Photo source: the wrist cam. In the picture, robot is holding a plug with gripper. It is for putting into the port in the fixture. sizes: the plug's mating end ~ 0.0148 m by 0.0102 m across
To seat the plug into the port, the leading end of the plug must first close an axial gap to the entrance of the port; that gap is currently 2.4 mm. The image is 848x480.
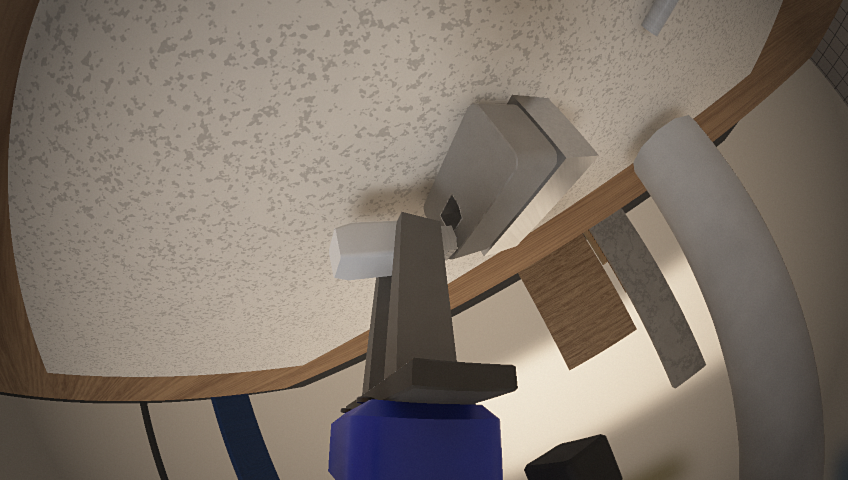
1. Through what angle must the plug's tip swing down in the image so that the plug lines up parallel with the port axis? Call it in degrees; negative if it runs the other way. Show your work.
Tip at (448, 244)
50 mm back along its center line: (334, 253)
If it were straight, that would be at (336, 274)
The difference has a component of 21.0 px up in the image
At about 2.66 px/mm, that's 21.0 / 2.66 = 7.9 mm
Its rear end leans asin(7.9 / 50) = 9° that way, so its tip points down in the image
So: -9
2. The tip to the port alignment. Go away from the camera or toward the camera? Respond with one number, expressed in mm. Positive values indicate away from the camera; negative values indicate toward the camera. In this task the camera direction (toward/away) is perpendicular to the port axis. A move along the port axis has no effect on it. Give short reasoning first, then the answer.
Tip at (448, 244), port at (451, 215)
Gap along the axis ≈ 2.4 mm
Pushed straight in, it lands at (453, 243)
Its miss has a component of 5.2 px away from the camera
Scale that way ≈ 1.18 px/mm
Offset = 5.2 / 1.18 = 4.4 mm
So: -4.4
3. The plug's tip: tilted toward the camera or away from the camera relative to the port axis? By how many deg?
away, 3 degrees
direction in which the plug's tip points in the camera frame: [0.88, -0.06, 0.47]
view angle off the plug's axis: 58 degrees
